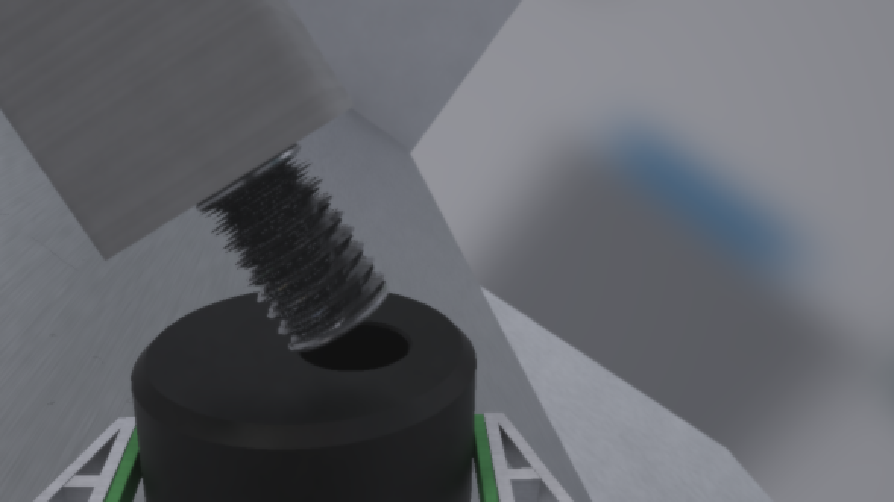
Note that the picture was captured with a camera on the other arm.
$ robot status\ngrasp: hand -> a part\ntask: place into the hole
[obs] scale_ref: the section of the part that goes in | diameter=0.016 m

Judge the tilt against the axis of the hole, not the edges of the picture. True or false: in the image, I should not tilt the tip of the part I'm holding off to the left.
False

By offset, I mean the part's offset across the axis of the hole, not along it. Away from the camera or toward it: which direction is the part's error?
Toward the camera.

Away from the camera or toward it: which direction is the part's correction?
Away from the camera.

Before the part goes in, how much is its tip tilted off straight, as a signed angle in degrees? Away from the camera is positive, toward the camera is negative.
-7°

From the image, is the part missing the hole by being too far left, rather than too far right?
Yes
